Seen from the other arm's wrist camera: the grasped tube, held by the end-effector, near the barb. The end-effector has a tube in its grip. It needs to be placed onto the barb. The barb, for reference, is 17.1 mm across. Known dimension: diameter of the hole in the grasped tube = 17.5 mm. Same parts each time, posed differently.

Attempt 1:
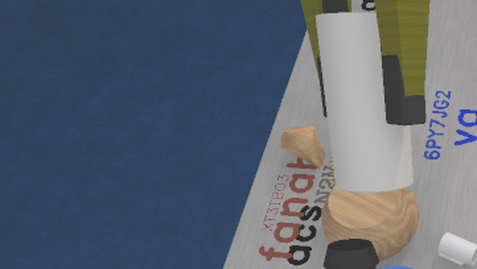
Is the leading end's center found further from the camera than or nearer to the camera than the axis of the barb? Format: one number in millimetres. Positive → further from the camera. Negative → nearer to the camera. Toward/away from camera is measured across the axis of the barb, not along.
-3

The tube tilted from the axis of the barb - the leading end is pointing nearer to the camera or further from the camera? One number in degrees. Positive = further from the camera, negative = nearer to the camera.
+3

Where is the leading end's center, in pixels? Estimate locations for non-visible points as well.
(375, 184)

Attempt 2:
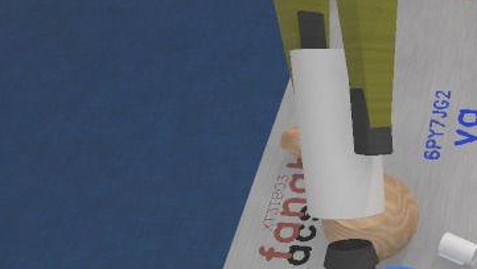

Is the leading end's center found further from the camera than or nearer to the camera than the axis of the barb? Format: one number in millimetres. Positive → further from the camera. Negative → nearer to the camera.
0

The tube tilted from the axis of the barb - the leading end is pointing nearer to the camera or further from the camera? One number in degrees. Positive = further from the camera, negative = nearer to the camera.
0

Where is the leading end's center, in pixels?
(347, 211)
